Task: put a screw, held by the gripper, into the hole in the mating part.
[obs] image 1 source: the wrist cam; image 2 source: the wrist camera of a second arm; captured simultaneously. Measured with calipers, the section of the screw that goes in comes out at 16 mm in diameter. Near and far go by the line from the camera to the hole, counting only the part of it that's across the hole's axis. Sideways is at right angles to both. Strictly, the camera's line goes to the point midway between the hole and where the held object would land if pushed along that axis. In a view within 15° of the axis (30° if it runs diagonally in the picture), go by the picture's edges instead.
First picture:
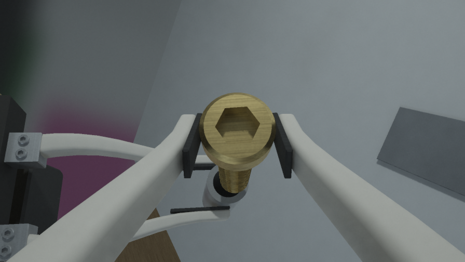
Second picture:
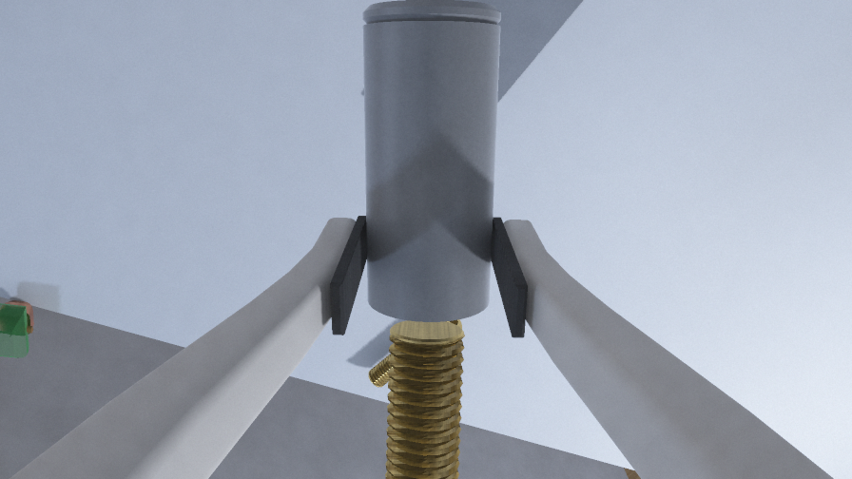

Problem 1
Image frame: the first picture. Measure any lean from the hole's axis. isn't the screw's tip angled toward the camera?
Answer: no
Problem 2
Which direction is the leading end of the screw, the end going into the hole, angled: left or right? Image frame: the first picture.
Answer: right
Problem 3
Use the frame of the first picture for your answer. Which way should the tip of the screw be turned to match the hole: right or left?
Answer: Left
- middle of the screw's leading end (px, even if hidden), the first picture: (234, 179)
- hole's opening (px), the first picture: (227, 182)
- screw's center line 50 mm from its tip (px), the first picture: (235, 153)
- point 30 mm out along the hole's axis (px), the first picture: (235, 168)
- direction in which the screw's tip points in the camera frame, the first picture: [0.01, 0.34, 0.94]
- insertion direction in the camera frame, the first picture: [-0.12, 0.37, 0.92]
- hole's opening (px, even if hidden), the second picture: (428, 298)
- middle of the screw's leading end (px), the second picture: (426, 328)
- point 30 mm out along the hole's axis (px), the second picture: (426, 430)
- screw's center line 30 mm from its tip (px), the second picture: (422, 464)
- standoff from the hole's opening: 7.8 mm
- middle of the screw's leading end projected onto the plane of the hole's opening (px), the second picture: (427, 293)
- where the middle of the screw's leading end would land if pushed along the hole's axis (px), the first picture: (232, 182)
